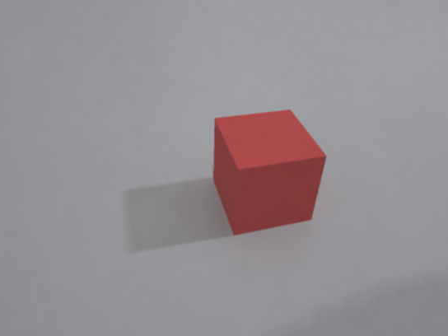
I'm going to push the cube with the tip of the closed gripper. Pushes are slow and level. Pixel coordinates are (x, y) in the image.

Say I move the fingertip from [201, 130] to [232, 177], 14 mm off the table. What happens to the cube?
It slides, and turns counterclockwise by about 40° (seen from above).
